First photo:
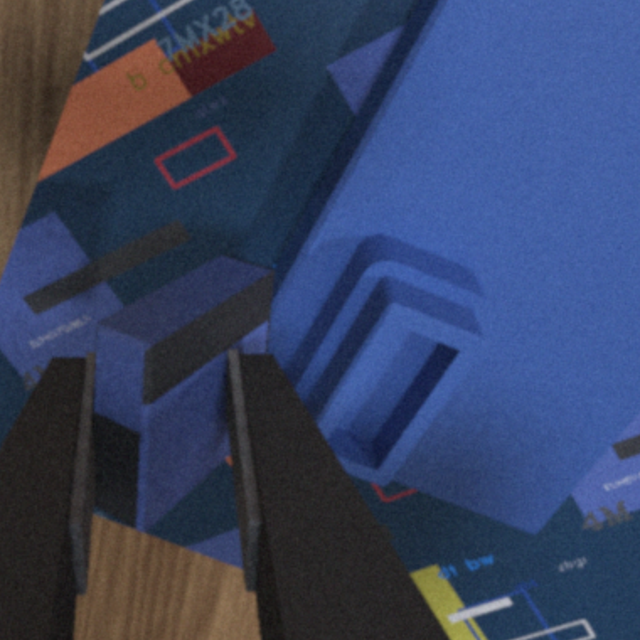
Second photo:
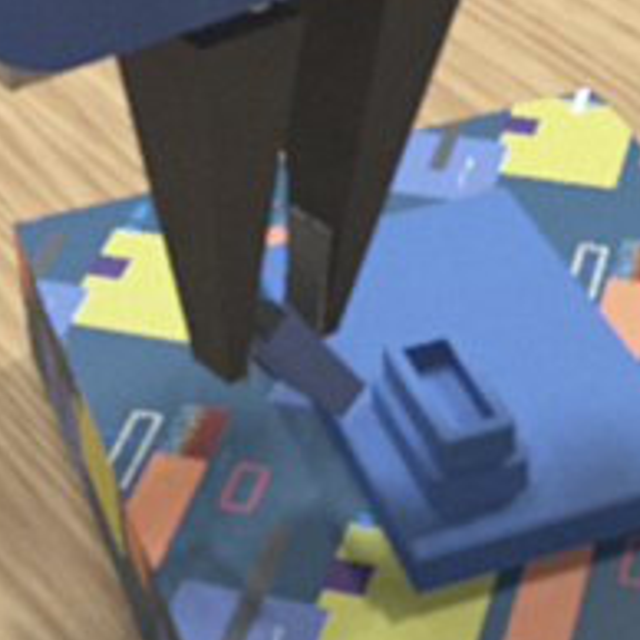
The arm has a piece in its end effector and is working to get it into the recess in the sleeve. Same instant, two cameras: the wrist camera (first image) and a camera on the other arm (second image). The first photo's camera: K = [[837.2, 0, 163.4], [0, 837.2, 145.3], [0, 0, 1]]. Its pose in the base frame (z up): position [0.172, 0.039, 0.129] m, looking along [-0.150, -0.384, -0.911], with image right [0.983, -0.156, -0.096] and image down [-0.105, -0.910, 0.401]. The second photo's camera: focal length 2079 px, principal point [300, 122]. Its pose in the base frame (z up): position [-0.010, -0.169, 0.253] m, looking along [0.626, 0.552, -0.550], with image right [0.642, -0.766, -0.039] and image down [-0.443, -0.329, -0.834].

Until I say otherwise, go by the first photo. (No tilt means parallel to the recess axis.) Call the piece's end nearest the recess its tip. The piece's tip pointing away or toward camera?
away
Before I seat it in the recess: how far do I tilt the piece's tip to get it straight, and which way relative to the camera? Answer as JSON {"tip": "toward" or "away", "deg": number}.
{"tip": "toward", "deg": 15}
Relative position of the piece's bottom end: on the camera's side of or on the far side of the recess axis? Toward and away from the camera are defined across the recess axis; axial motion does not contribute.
camera's side
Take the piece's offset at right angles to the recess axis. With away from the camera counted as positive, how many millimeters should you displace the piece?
13 mm
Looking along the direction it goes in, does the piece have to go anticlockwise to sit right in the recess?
No
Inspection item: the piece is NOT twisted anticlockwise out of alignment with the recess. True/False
False
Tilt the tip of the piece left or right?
Left
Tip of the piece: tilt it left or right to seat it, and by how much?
Left by 28°
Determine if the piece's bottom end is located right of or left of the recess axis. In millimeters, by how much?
left, 15 mm
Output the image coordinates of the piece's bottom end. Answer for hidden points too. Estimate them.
[244, 339]
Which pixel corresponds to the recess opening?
[388, 401]
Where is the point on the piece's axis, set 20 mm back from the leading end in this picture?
[130, 421]
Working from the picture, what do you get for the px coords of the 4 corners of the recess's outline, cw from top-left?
[399, 326], [460, 350], [377, 470], [321, 449]
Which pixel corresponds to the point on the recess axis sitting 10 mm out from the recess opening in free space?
[402, 467]
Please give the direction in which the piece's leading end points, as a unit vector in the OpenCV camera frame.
[0.58, -0.18, 0.79]
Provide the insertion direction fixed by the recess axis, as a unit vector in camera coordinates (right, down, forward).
[0.10, -0.40, 0.91]
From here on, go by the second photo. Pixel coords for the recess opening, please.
[448, 381]
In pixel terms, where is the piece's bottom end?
[317, 380]
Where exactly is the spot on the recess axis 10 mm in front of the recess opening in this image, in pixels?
[448, 329]
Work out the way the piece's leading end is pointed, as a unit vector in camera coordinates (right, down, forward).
[0.51, 0.58, 0.64]
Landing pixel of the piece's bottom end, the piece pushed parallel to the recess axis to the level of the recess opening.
[317, 400]
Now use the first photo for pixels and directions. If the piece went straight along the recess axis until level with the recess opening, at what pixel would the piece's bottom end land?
[244, 318]
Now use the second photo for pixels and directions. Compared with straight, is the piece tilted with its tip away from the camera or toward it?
It's tilted with its tip away from the camera.
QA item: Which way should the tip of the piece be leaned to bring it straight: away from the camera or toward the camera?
The tip should be leaned 15° toward the camera.
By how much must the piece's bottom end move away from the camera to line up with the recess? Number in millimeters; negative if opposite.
4
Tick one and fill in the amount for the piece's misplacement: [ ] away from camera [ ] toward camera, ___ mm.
Toward camera, 4 mm
